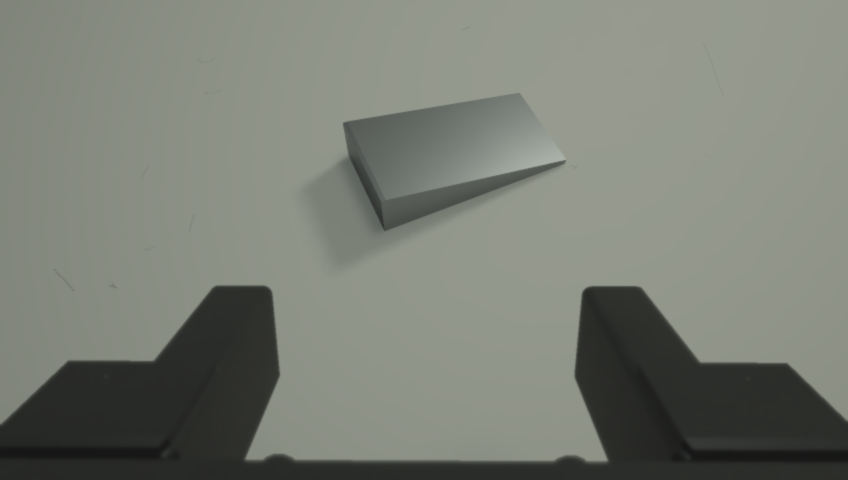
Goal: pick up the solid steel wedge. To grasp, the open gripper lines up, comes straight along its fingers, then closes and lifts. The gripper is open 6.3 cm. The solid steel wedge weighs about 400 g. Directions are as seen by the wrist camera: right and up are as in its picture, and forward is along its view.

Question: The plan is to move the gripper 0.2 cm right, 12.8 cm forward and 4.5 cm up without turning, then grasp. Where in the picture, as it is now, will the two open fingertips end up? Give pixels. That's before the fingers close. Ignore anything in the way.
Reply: (356, 178) and (506, 178)

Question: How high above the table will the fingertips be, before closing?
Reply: 1.5 cm

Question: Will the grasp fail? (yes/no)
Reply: yes

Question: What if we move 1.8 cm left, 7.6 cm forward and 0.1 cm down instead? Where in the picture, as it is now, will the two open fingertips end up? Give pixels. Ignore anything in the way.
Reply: (277, 300) and (466, 301)

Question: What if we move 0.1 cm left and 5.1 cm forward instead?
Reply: (314, 306) and (529, 307)
